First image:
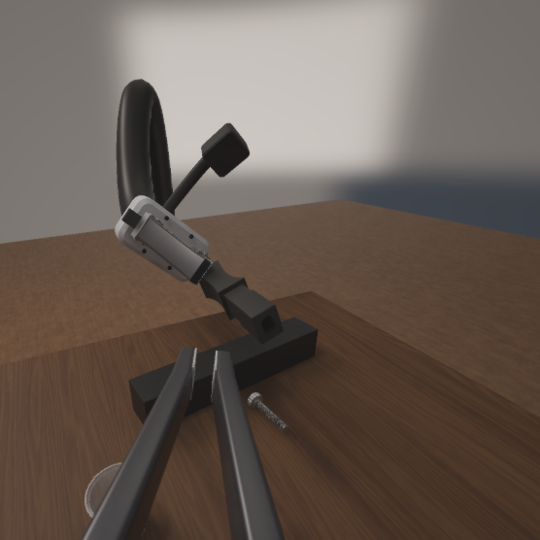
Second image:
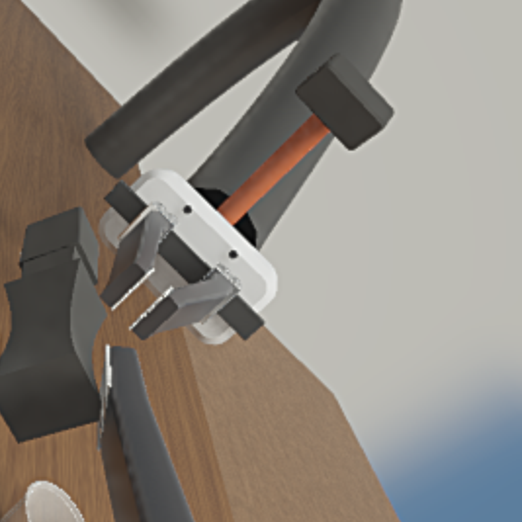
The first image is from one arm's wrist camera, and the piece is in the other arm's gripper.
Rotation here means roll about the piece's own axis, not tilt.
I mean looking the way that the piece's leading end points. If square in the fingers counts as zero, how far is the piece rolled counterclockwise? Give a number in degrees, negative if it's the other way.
28

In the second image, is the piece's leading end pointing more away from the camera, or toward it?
Away

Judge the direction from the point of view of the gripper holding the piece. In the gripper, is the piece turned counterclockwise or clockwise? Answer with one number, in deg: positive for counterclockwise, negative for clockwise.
28

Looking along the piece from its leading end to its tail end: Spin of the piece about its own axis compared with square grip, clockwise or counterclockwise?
Clockwise
